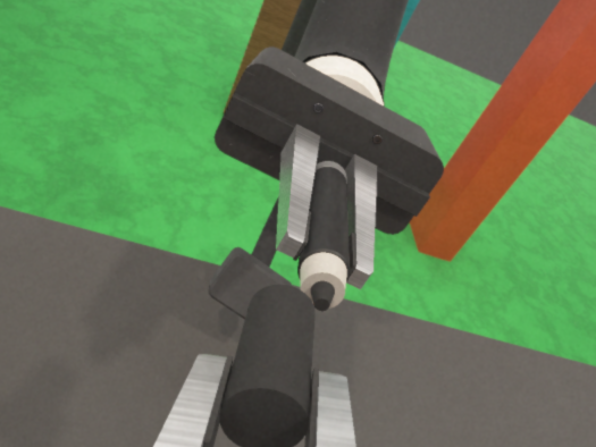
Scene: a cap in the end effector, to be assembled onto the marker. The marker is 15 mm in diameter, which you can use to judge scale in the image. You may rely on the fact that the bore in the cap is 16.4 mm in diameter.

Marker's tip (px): (322,304)
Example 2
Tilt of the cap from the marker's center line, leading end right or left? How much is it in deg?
0.0°
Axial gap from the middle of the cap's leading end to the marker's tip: 7.6 mm
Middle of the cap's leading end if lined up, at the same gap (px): (321,322)
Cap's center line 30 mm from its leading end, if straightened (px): (267,402)
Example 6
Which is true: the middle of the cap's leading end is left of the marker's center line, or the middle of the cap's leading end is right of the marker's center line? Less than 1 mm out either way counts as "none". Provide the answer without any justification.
Left
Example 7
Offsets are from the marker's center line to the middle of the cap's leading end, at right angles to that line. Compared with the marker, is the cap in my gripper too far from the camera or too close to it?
It's too close to the camera.
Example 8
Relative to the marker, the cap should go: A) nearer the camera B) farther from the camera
B
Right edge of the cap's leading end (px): (315,315)
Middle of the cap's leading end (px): (281,311)
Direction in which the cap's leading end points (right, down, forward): [0.04, -0.38, 0.92]
